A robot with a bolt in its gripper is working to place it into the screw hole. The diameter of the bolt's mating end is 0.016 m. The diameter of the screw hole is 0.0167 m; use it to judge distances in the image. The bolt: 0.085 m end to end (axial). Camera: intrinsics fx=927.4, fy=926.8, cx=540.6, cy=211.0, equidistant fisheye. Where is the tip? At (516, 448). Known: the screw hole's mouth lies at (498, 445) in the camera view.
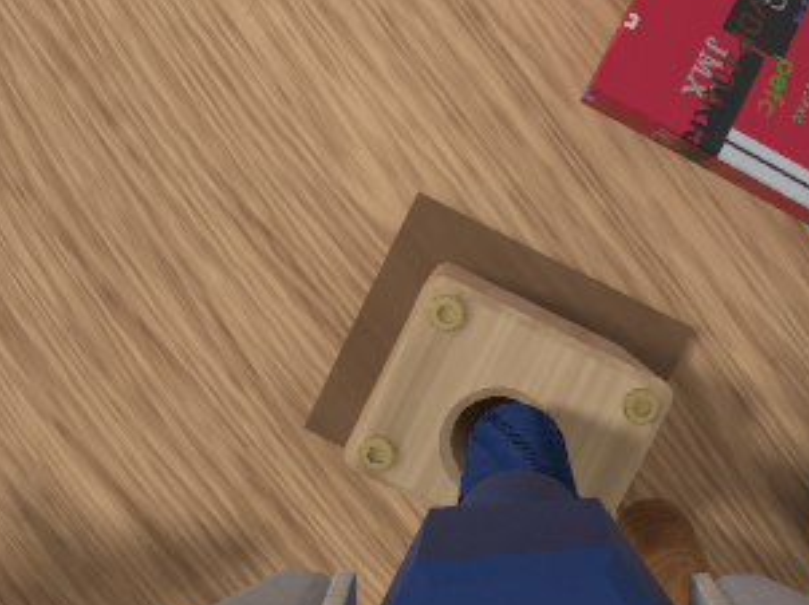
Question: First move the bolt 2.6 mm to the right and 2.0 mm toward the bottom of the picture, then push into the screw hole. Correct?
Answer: No. That move goes the wrong way. Swing the bolt's tail end 2.5° to the right, pivoting on its tip. Shift the bolt 2.6 mm to the left and 2.0 mm toward the bottom of the picture. Then push it straight in.
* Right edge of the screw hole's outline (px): (546, 444)
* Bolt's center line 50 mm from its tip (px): (520, 555)
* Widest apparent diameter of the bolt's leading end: 89 px
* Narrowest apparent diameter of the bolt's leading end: 85 px
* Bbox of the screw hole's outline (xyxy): [450, 398, 546, 490]
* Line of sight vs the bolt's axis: 13.8°
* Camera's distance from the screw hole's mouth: 16.2 cm
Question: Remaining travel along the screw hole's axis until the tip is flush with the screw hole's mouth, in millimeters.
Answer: Unclear from nearly end-on: roughly 0 to 16 mm. A look from the side would help.
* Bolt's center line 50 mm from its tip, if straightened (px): (540, 556)
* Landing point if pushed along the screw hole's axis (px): (513, 433)
